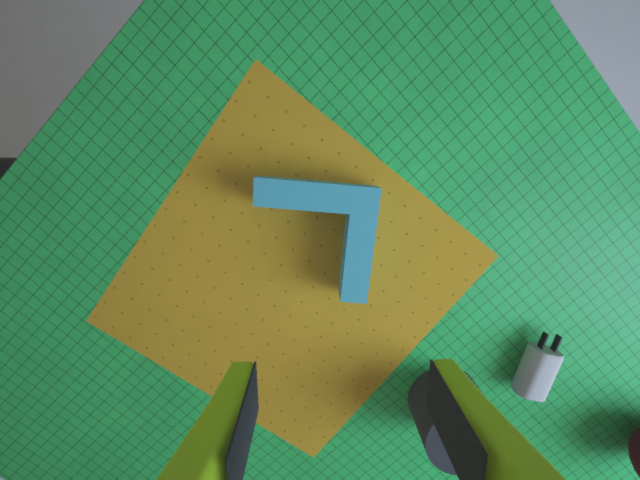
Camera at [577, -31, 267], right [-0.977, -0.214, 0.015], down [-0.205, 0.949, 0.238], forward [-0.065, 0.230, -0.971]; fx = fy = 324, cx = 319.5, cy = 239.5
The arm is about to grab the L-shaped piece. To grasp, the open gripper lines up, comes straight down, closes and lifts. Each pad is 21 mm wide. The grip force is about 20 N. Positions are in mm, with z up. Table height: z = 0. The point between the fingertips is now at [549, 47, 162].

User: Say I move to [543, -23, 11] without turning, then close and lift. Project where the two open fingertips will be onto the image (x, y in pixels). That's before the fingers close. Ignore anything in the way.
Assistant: [313, 180] and [395, 179]

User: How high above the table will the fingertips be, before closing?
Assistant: 11 mm

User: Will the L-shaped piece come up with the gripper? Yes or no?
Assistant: No
